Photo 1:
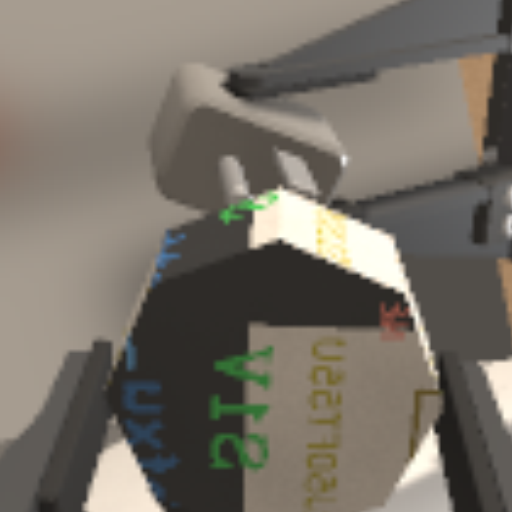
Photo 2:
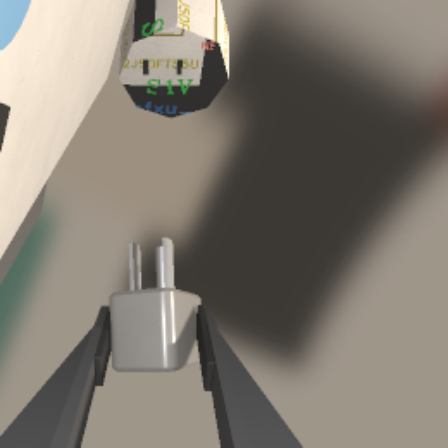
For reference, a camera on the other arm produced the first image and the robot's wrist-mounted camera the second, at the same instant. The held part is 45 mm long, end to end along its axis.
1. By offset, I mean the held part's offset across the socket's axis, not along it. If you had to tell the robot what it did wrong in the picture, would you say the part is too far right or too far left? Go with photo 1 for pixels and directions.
I'd say it's too far left.

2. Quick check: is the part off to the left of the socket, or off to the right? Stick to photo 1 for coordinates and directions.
It's off to the left.

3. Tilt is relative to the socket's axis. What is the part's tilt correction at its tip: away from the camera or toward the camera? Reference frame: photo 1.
The tip needs 4° toward the camera.

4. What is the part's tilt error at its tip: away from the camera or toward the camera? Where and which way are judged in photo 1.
The tip is off by 4° away from the camera.

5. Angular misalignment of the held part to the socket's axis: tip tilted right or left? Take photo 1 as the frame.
right

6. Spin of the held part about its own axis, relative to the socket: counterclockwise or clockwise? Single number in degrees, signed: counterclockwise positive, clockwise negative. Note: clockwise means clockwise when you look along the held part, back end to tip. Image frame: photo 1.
22
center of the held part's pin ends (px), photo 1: [266, 210]
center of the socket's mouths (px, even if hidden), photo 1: [273, 363]
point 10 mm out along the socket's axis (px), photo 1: [274, 334]
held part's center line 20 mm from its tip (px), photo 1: [252, 172]
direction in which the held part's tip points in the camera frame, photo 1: [0.13, 0.56, -0.82]
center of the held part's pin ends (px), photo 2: [155, 243]
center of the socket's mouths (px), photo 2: [162, 78]
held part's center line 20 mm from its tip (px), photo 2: [158, 298]
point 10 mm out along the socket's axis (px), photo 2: [161, 100]
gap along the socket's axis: 67.7 mm
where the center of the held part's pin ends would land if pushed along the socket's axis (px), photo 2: [162, 83]
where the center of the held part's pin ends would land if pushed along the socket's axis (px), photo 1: [255, 361]

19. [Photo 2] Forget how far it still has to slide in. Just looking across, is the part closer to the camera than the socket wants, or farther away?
farther away

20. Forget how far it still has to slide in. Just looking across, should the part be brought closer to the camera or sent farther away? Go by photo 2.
closer
